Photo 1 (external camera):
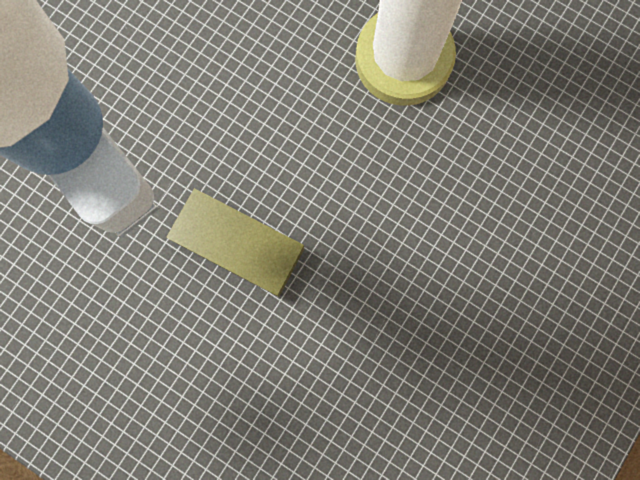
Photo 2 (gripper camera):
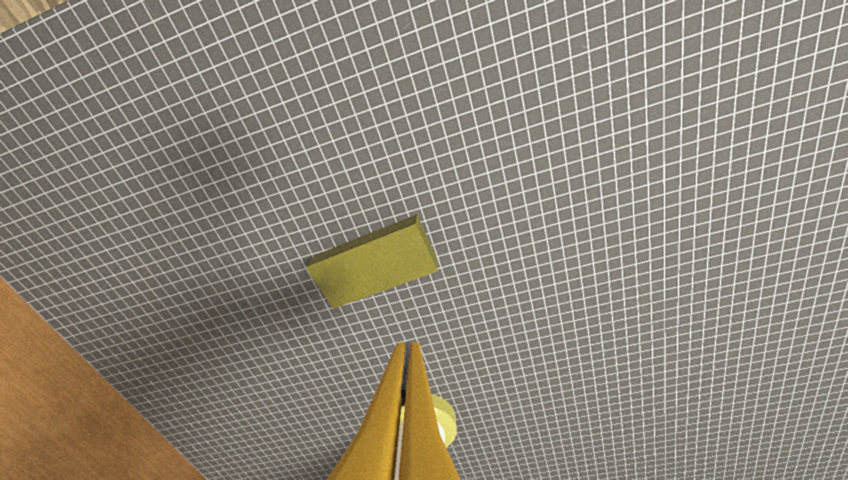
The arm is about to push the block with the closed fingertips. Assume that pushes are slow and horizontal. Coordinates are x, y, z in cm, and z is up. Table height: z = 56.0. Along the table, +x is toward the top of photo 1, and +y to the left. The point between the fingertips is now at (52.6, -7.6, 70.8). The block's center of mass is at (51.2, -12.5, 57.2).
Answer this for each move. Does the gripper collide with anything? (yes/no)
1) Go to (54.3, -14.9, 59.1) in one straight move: no
